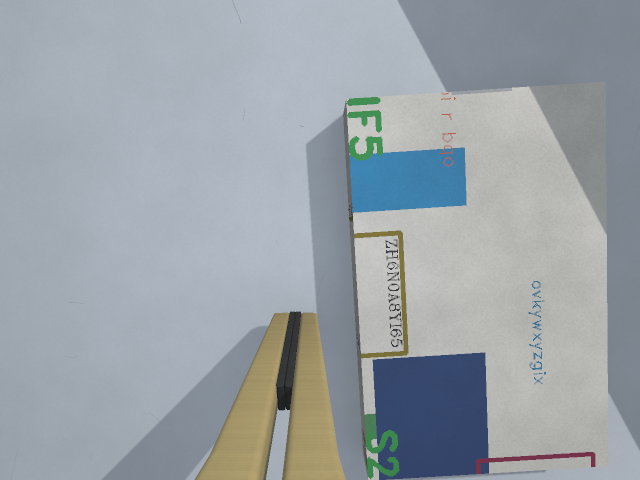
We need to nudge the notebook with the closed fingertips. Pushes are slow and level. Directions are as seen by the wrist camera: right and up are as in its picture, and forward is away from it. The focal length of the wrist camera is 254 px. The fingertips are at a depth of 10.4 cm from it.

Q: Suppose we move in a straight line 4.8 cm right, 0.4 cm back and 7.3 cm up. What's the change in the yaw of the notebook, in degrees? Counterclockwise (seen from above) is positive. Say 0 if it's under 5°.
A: -21

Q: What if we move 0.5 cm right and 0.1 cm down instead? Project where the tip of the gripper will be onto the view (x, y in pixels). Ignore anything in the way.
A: [307, 322]

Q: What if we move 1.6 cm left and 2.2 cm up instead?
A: [257, 266]
